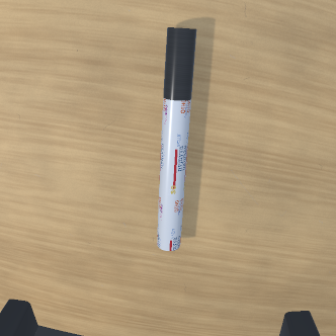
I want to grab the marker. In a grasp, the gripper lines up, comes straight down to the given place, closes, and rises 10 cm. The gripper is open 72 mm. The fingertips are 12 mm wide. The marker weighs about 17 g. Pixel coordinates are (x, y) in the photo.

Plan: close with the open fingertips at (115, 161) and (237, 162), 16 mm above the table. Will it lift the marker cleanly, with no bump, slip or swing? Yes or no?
No
